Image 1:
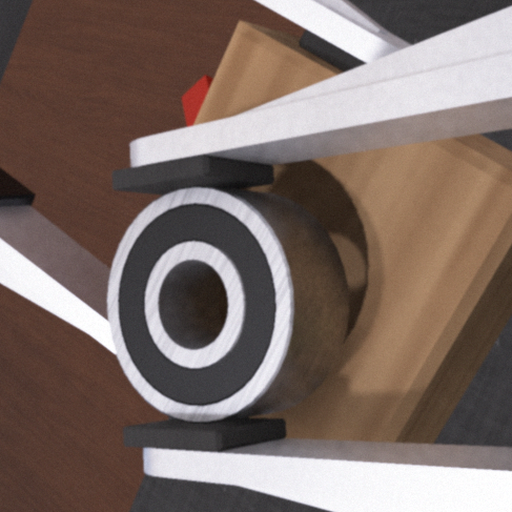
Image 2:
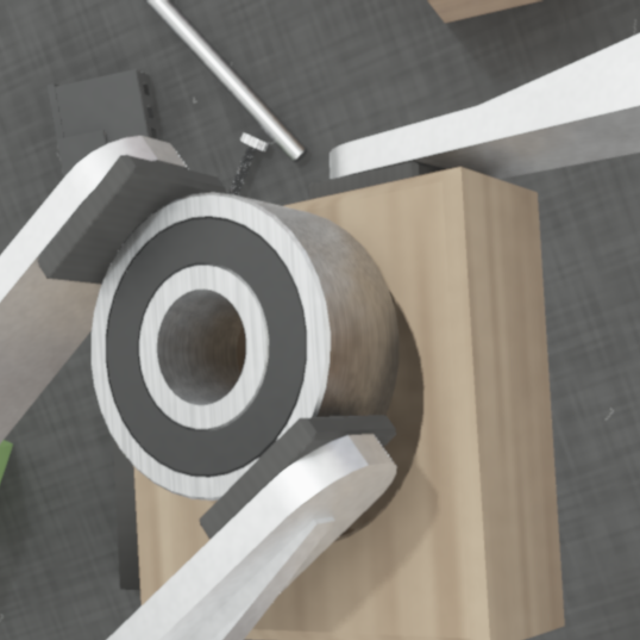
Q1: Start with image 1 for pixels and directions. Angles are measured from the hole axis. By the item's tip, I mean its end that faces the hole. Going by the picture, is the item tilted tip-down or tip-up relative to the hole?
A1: tip-down
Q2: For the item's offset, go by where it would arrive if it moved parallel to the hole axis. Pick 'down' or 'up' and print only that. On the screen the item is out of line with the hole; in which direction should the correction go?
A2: up
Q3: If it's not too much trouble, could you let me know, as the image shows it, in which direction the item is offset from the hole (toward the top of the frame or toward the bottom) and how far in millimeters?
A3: Toward the bottom of the frame, 5.0 mm
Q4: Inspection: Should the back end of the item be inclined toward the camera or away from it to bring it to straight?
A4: The back end should be inclined 2° toward the camera.
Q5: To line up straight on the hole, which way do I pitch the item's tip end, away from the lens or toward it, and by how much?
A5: Away from the lens, 2°
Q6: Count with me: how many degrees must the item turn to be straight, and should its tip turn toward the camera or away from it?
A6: 2 degrees, away from the camera.
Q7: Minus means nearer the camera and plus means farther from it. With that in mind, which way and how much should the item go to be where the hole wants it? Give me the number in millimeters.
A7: -1.6 mm
